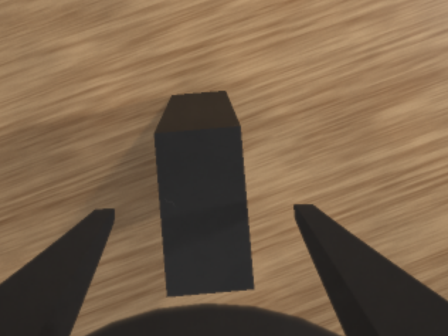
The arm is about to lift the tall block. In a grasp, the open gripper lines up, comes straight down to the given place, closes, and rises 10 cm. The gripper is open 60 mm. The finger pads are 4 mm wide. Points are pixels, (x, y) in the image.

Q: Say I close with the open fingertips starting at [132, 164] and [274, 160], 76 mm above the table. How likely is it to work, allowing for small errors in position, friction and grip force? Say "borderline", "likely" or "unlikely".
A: likely
